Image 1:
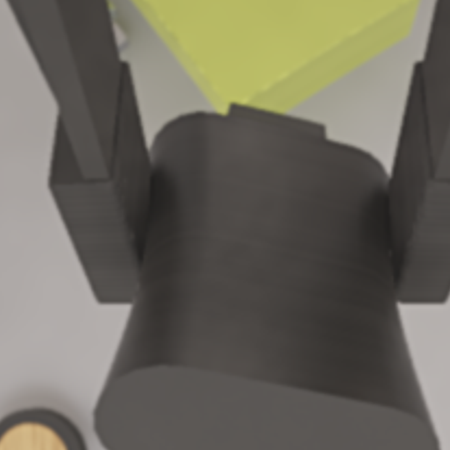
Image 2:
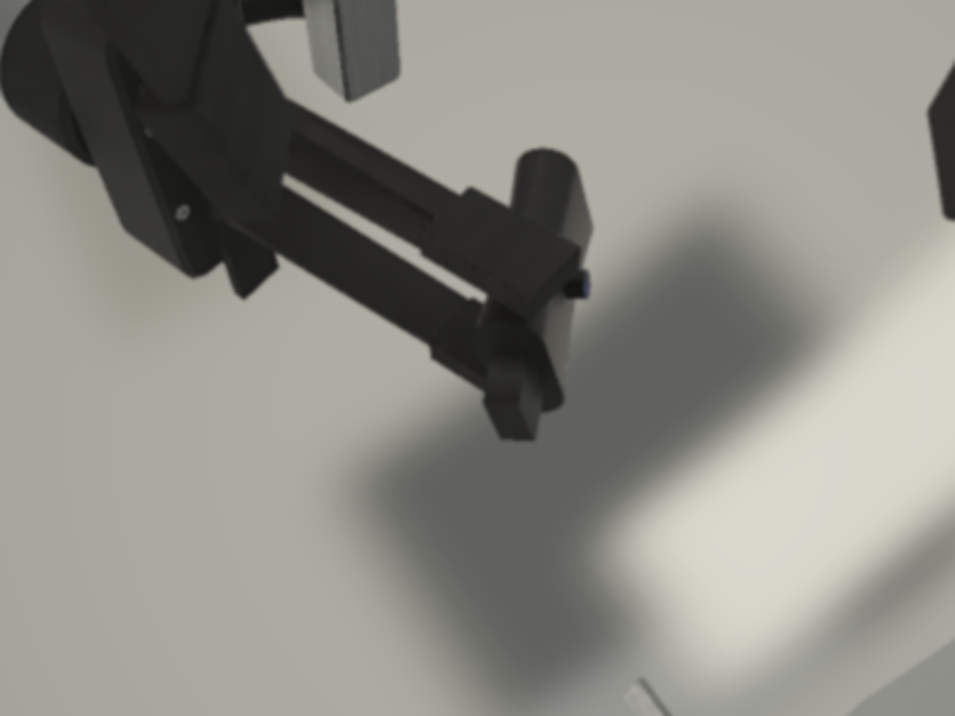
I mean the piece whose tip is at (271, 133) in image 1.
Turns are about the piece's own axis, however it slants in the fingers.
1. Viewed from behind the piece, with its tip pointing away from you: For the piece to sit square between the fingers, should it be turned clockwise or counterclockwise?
counterclockwise
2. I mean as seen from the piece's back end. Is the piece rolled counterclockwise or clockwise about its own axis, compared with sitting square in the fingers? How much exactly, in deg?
15° clockwise
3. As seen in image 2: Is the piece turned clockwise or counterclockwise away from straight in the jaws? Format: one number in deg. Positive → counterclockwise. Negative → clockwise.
+15
